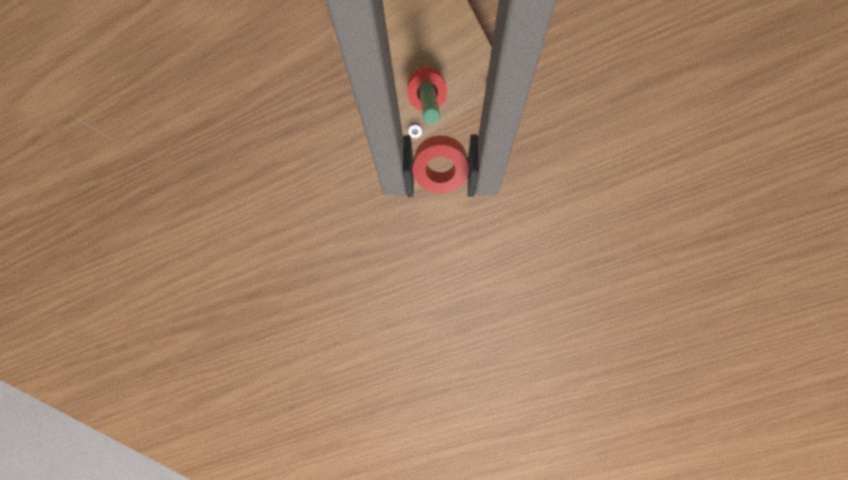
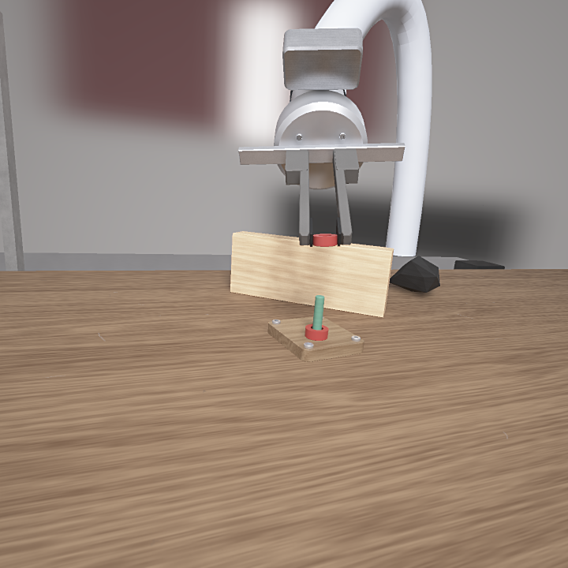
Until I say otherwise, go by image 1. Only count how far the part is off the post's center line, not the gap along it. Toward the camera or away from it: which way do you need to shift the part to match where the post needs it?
Away

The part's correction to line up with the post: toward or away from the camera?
Away

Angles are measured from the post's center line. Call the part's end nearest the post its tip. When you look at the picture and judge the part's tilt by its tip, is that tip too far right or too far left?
The tip is too far right.
